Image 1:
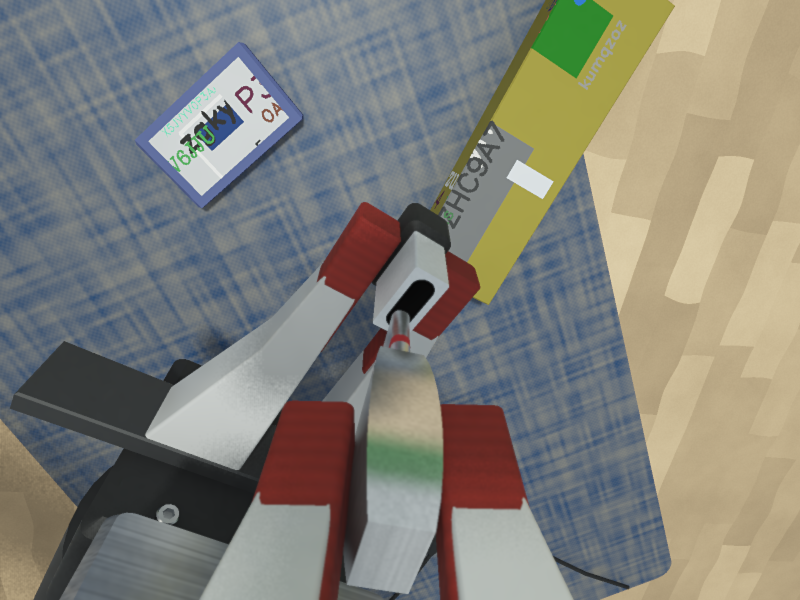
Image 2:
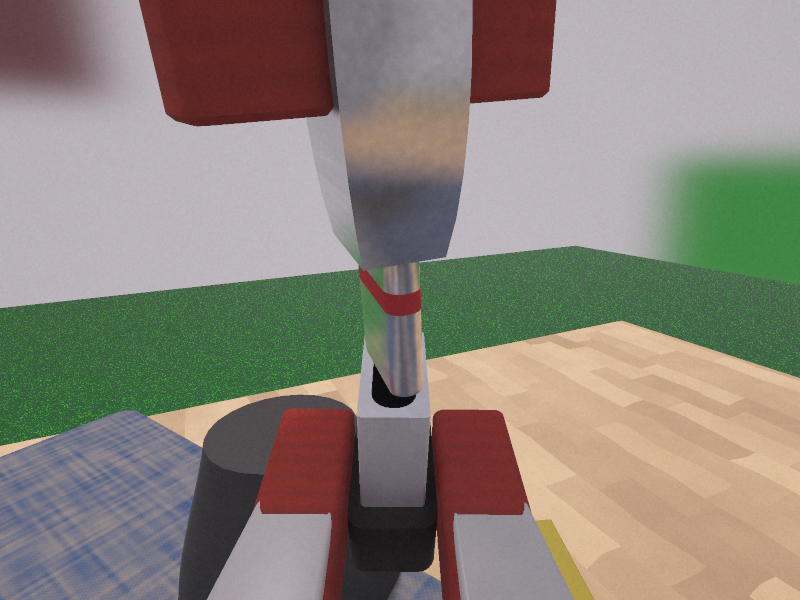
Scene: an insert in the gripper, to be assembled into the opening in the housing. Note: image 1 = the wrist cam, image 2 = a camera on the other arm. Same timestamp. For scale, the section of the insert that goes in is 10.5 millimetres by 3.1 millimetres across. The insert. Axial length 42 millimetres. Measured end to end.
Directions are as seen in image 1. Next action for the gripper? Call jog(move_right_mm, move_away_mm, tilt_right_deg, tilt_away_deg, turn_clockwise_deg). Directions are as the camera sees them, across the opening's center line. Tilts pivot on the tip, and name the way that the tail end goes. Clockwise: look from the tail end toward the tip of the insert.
jog(2.6, -3.7, 0, 7, 19)
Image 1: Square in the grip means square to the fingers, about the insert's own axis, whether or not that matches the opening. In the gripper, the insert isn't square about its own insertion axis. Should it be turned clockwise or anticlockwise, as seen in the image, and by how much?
anticlockwise, 12.7°
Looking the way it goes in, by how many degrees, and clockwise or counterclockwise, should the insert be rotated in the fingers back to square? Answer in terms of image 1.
It should be rotated 12.7° counterclockwise back to square.
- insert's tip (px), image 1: (395,334)
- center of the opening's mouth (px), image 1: (409,304)
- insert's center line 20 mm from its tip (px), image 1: (393,412)
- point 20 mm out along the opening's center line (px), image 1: (410,386)
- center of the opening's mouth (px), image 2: (394,369)
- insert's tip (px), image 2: (392,367)
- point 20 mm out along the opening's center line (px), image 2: (395,187)
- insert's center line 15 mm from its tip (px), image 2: (383,213)
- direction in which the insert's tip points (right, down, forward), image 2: [0.04, 0.90, 0.42]
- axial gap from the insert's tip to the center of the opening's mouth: 3.9 mm
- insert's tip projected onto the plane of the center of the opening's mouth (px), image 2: (392,397)
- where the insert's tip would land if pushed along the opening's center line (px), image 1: (395,321)
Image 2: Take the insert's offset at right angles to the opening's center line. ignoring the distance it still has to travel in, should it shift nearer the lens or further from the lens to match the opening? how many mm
further from the lens, 4.5 mm
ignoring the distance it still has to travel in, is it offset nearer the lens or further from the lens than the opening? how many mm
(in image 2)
nearer the lens, 4.5 mm
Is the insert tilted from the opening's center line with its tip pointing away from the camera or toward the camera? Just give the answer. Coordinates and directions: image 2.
toward
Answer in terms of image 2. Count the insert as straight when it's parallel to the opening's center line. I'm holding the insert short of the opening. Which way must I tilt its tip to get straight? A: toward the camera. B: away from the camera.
B
